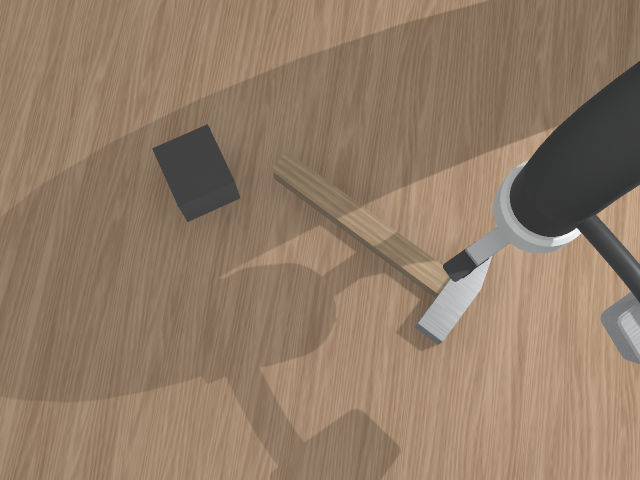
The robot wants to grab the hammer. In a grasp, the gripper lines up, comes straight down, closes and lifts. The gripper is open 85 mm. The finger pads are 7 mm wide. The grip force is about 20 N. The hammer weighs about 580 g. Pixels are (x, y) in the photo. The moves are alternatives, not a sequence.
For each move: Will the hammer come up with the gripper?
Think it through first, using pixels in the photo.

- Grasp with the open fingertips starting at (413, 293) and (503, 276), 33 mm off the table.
Way in: clear.
Between the pads: nothing. They close 5 mm short of it.
Answer: No.

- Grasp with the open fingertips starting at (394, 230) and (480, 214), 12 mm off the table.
Way in: a finger hits the hammer at (387, 233).
Answer: No.
